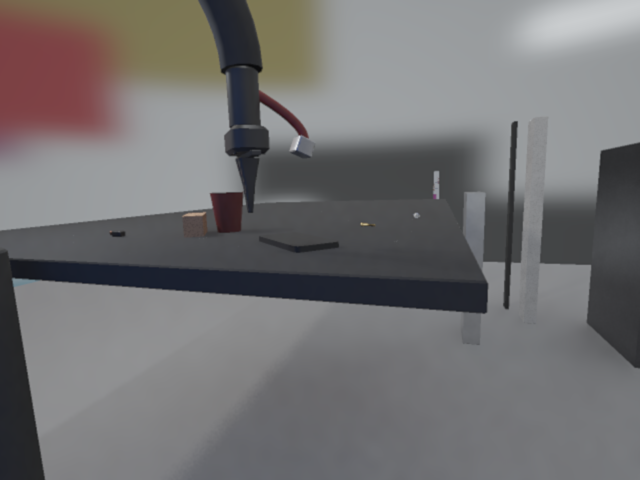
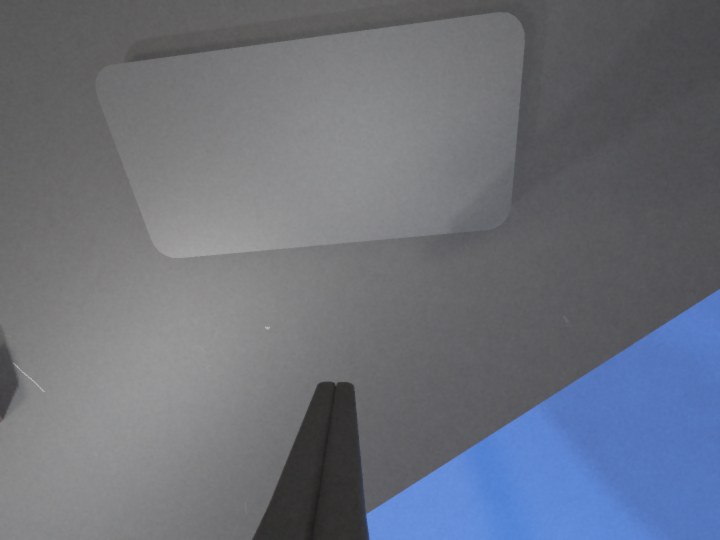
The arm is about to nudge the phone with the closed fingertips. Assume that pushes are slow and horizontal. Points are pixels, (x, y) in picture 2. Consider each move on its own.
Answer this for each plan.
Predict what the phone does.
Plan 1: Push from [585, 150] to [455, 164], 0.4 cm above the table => It slides along with almost no turn.
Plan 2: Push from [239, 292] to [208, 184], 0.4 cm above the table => It slides, and turns clockwise by about 20° (seen from above).
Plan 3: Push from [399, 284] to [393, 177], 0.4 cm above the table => It slides, and turns counterclockwise by about 15° (seen from above).
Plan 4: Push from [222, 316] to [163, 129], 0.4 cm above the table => It slides, and turns clockwise by about 30° (seen from above).
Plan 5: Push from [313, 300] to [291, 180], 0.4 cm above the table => It slides, and turns clockwise by about 10° (seen from above).
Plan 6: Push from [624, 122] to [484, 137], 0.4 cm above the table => It slides along with almost no turn.
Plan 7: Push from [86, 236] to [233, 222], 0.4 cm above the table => It slides, and turns counterclockwise by about 10° (seen from above).
